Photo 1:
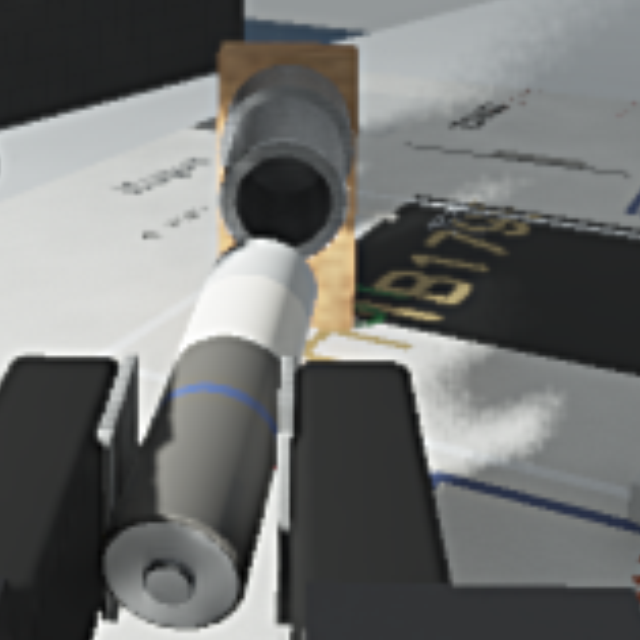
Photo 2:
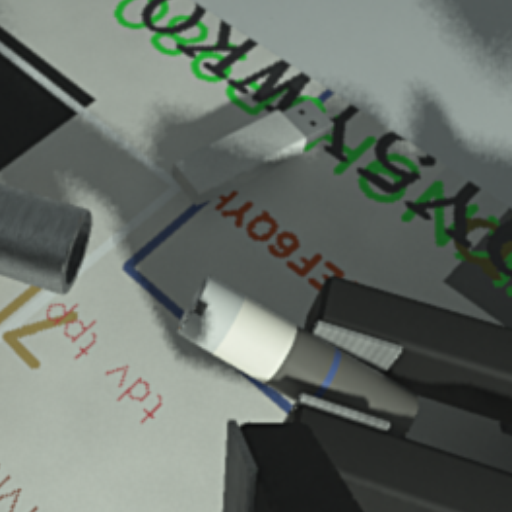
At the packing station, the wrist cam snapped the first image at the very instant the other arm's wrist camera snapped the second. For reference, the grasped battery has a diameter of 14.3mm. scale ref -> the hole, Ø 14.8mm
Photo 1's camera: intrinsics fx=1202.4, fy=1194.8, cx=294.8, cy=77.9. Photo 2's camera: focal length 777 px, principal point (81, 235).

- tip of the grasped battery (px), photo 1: (264, 284)
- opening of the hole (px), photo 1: (283, 202)
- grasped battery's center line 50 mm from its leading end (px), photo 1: (170, 576)
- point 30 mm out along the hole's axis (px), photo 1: (279, 272)
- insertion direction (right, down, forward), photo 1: [0.01, -0.20, 0.98]
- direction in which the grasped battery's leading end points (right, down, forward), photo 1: [0.15, -0.39, 0.91]
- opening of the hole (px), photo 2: (77, 253)
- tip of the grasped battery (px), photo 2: (192, 303)
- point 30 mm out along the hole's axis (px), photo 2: (208, 293)
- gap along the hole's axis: 27 mm
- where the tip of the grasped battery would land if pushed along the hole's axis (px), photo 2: (74, 266)
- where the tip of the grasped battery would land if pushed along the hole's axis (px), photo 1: (270, 219)
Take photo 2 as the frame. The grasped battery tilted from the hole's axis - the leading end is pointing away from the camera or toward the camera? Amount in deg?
toward, 6°
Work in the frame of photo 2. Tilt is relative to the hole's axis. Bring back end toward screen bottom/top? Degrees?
Toward screen top, 13°
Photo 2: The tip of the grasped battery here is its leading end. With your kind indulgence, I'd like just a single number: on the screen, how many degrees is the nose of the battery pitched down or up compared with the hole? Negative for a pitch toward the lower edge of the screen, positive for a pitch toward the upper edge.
+13°
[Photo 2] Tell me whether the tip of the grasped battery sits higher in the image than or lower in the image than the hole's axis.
lower
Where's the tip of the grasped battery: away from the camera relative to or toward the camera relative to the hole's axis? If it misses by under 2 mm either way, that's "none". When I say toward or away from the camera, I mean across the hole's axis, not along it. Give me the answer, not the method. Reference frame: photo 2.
none
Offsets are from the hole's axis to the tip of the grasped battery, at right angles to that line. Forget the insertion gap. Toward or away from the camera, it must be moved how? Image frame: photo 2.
Toward the camera
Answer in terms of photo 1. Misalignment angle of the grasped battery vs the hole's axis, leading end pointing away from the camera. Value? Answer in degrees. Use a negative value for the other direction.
-12
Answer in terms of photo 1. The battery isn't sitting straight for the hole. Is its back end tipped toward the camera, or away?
Away
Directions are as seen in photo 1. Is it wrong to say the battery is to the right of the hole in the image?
Yes
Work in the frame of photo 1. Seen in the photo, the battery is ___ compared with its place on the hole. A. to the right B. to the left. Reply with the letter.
B
